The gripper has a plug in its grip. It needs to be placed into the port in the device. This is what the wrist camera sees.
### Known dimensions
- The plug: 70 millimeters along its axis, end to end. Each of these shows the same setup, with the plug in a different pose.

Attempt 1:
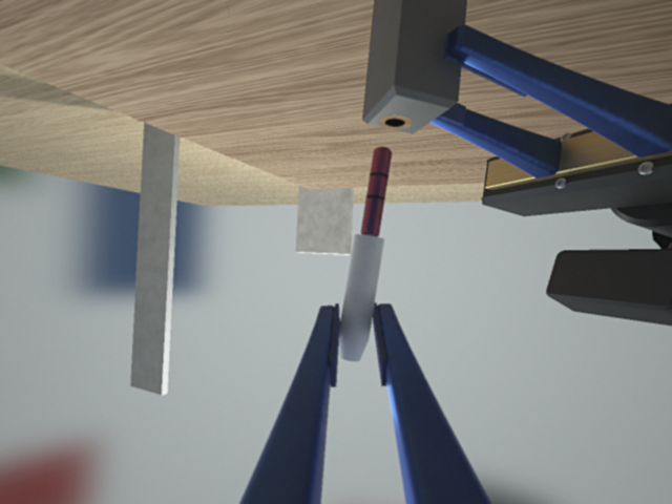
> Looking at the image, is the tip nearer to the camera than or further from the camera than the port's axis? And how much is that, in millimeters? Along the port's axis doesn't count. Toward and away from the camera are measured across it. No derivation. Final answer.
2.5 mm nearer
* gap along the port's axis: 10.2 mm

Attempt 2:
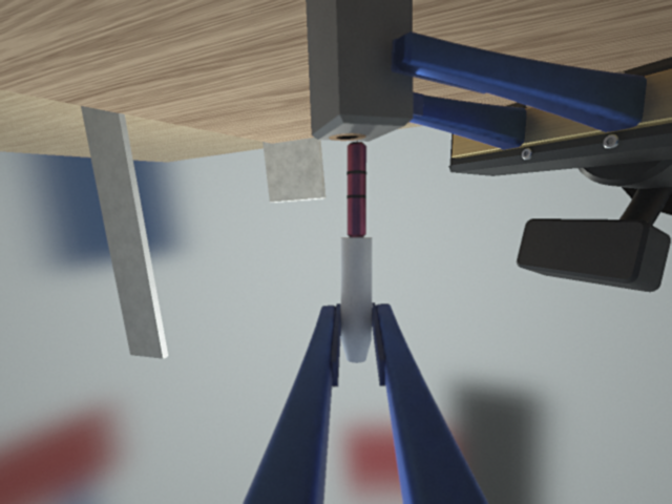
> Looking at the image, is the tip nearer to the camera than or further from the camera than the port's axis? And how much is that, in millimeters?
2.6 mm further
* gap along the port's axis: 1.4 mm

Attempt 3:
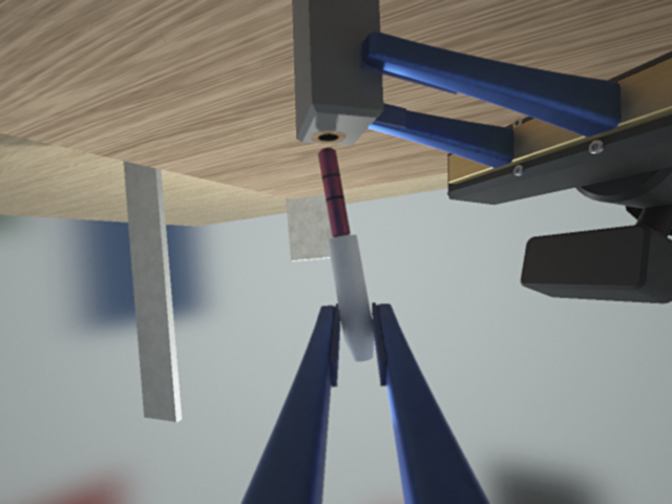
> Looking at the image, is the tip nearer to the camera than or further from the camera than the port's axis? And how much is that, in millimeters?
2.2 mm further
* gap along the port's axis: 3.4 mm

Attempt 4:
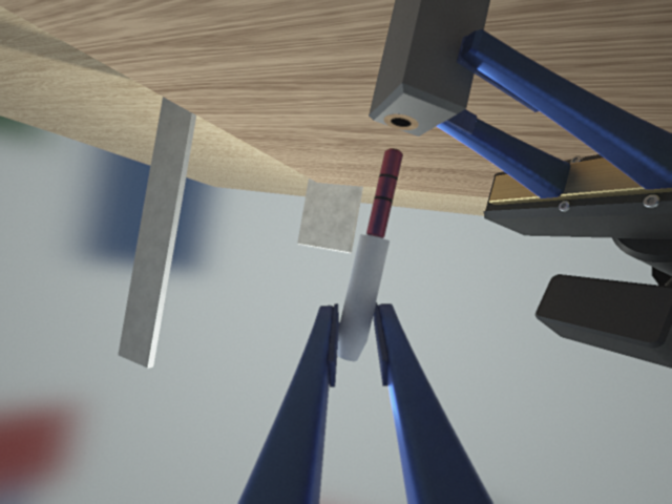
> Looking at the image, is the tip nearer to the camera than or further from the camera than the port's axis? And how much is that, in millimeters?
0.0 mm
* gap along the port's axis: 9.8 mm

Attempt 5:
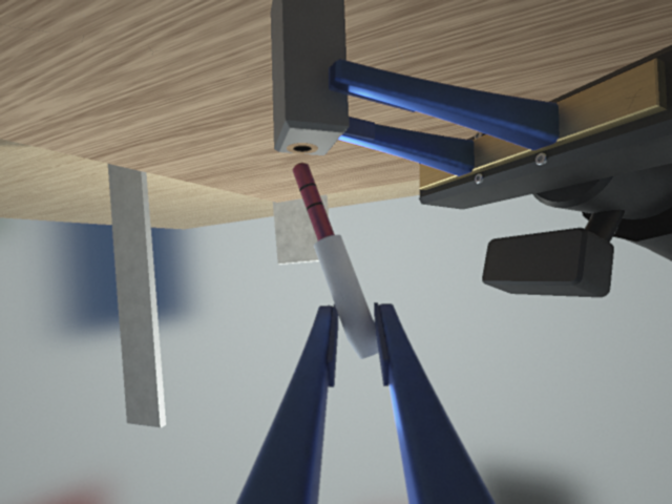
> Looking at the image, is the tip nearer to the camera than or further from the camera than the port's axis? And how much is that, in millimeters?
2.3 mm nearer
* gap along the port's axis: 7.2 mm

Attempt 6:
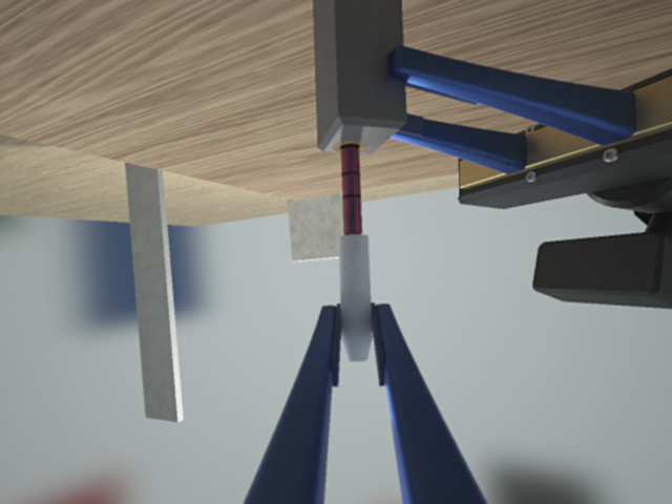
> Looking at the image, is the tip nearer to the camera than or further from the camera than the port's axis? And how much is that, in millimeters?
0.0 mm
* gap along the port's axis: 0.1 mm

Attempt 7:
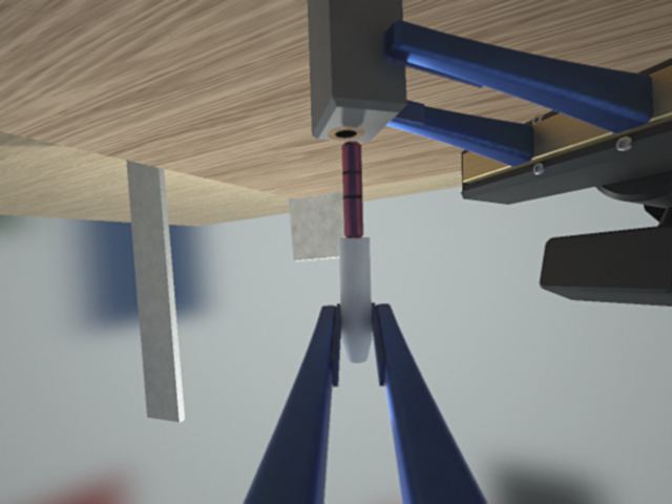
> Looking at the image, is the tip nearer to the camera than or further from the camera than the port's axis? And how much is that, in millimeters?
0.1 mm nearer
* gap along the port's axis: 2.9 mm

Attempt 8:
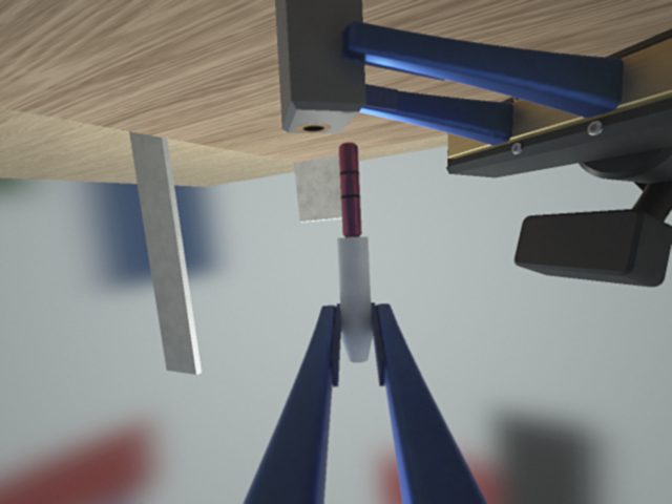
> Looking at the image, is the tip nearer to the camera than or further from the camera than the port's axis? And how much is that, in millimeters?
2.1 mm nearer
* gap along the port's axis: 6.0 mm
